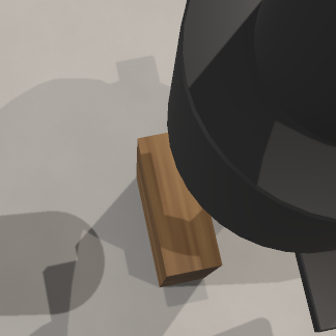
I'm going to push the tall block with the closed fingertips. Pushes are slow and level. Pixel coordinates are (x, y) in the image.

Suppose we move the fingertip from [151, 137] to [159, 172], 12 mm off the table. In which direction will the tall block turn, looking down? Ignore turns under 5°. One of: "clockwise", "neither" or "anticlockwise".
neither

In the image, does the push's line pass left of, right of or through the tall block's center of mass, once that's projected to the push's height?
Through it

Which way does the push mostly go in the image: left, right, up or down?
down
